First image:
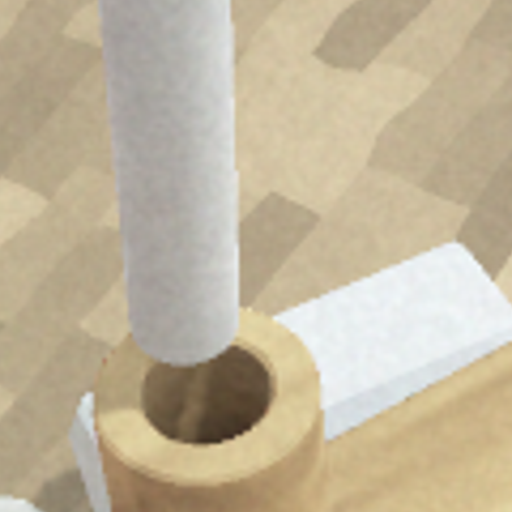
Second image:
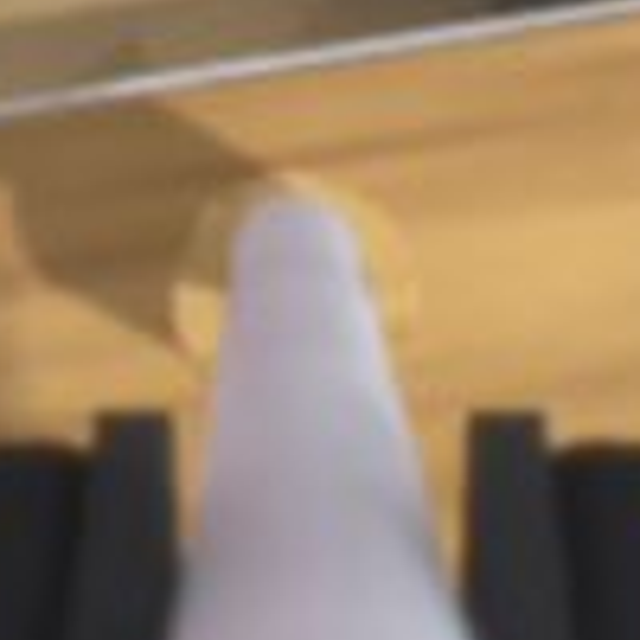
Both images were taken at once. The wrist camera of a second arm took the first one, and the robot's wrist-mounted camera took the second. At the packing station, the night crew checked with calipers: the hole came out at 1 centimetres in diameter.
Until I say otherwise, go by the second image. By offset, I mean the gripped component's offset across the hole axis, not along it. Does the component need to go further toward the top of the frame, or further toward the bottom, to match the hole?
Further toward the bottom

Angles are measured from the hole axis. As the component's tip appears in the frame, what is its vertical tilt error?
Tip tilted up
